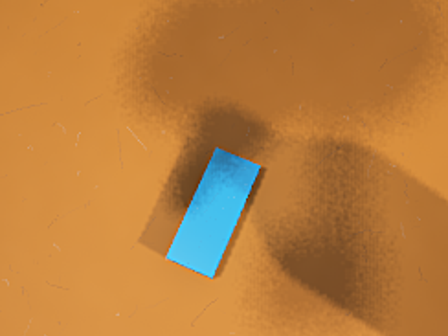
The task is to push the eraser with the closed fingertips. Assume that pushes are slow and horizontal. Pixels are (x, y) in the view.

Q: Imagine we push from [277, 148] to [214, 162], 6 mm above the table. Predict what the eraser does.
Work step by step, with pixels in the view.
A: In the view, it goes mostly left.
The center of mass is at [214, 213].
The push's line passes above the center of mass.
Pushing left, above the center of mass, turns it counterclockwise.
Answer: It slides, and turns counterclockwise by about 25° (seen from above).
